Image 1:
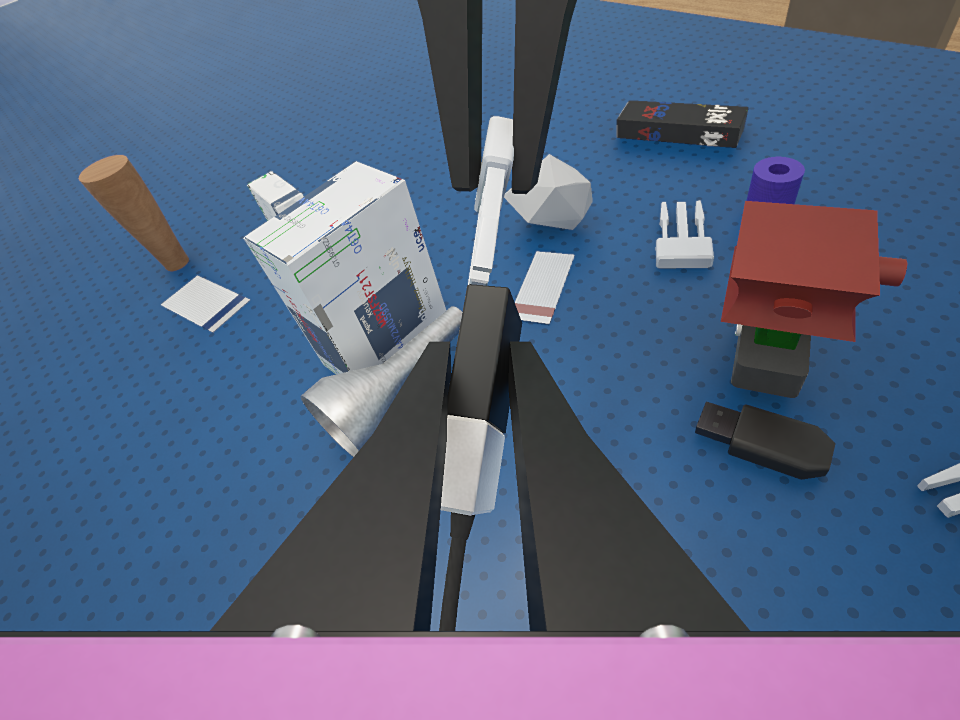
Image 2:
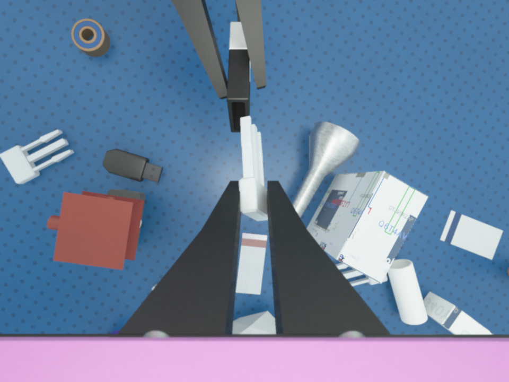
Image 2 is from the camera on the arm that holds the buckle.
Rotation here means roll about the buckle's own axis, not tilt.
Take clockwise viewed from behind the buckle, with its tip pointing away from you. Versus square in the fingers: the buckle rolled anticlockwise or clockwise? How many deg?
Anticlockwise, 17°
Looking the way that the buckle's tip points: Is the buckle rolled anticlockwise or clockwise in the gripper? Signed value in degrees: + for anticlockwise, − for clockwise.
17
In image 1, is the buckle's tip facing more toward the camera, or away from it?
Toward
